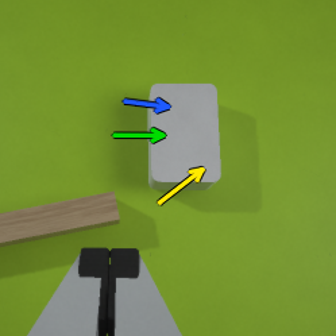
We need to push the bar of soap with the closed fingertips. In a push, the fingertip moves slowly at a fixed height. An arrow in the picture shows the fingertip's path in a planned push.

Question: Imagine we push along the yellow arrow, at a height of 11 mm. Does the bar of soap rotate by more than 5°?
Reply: Yes.
